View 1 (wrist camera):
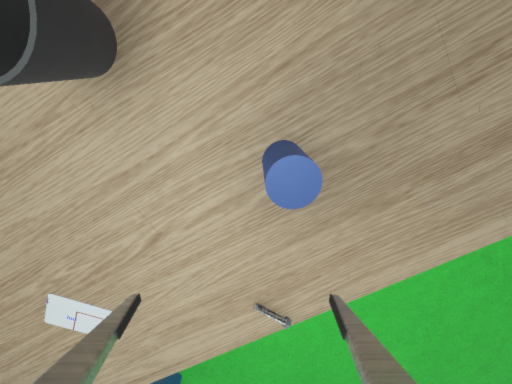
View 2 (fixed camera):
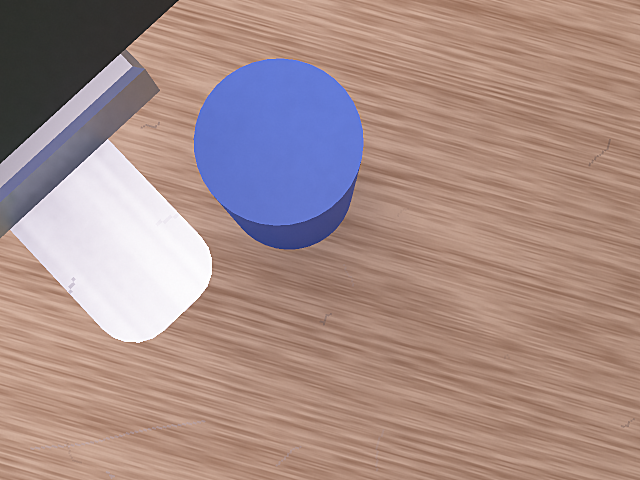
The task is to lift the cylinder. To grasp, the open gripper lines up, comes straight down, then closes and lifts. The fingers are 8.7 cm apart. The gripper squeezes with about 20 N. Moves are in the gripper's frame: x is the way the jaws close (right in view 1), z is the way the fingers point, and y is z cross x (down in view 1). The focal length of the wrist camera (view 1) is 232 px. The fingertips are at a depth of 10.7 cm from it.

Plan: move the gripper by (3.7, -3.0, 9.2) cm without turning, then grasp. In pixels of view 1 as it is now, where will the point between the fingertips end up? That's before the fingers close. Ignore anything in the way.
(290, 175)

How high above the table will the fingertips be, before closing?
5.1 cm

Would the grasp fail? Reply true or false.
false
